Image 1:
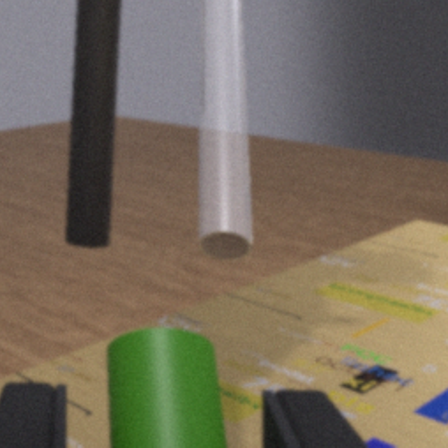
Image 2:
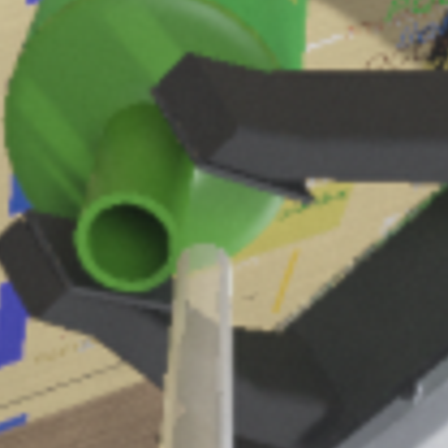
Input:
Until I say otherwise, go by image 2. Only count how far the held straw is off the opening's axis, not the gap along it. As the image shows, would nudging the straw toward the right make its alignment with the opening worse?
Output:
Yes

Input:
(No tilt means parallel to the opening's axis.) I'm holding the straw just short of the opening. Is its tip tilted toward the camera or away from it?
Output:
Away from the camera.

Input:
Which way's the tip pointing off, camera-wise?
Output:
Away from the camera.

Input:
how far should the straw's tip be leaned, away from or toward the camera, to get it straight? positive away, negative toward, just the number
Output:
-8°

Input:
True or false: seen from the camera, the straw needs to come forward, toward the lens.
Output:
False

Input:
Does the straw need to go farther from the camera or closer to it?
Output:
Farther from the camera, by 4.3 mm.

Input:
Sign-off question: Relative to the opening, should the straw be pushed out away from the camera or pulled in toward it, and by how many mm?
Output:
Out away from the camera, 4.3 mm
